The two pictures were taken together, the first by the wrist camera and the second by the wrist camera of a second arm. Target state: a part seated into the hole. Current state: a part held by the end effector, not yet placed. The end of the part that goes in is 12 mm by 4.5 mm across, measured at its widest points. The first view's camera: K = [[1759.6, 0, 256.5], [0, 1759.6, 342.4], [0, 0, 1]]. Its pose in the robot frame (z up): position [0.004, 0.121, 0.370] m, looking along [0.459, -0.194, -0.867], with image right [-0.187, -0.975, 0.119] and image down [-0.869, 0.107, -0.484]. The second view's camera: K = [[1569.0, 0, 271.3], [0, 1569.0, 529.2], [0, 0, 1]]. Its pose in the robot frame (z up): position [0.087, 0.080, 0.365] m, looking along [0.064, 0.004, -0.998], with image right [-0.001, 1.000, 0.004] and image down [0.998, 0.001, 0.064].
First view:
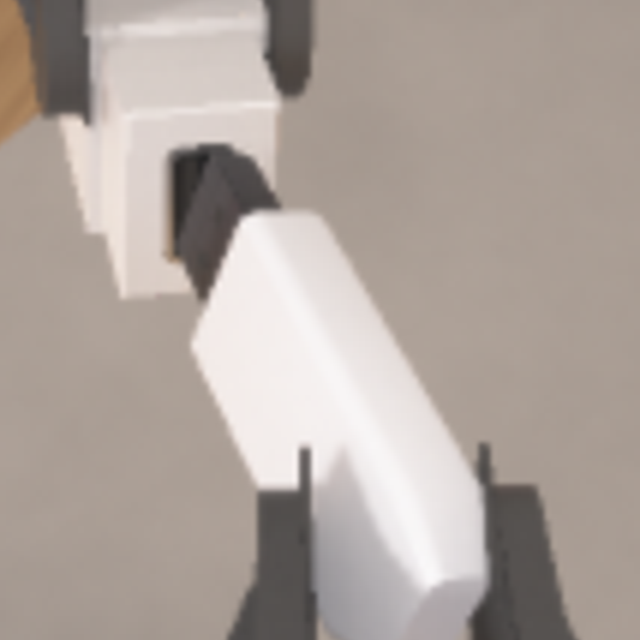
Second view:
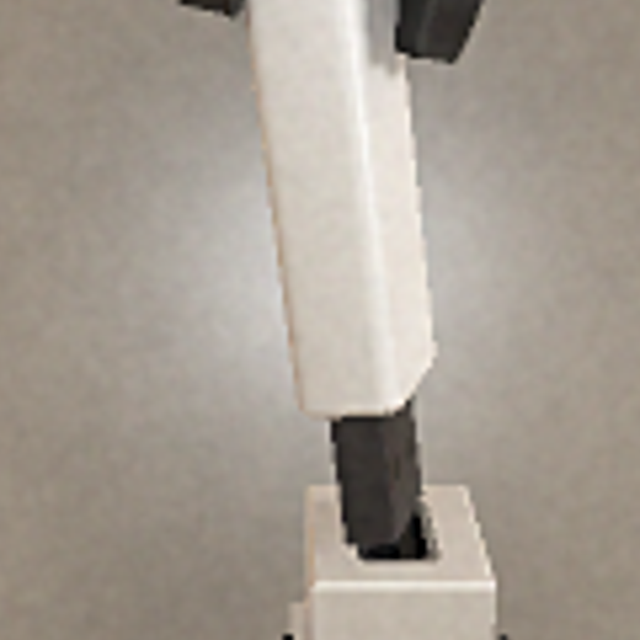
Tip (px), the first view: (212, 201)
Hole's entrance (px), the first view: (199, 205)
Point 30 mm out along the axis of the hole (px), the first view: (267, 417)
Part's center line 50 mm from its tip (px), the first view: (423, 600)
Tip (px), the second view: (385, 520)
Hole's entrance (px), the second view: (394, 530)
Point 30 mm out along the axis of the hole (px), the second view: (405, 187)
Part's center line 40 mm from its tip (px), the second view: (329, 43)
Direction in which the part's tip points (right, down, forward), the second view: [0.14, 0.93, 0.34]
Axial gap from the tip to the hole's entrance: 2 mm
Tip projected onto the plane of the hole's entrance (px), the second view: (385, 537)
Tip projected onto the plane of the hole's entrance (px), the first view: (209, 191)

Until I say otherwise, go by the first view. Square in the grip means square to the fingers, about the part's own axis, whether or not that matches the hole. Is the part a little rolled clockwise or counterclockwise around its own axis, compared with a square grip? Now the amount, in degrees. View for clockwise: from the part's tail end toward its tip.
Clockwise, 20°

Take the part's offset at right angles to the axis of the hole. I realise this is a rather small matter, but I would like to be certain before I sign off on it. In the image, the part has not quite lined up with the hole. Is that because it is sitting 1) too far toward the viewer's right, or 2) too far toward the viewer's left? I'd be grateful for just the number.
1

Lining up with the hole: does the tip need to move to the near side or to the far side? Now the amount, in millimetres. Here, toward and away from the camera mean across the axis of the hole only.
Far side, 1 mm

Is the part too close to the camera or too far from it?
Too close

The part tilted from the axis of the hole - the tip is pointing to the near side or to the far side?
Near side

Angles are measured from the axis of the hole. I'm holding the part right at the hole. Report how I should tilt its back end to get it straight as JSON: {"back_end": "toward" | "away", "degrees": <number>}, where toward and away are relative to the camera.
{"back_end": "toward", "degrees": 5}

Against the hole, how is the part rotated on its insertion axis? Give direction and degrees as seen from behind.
Clockwise 16°

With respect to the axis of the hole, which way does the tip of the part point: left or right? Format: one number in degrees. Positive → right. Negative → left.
-7

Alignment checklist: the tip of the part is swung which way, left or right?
left
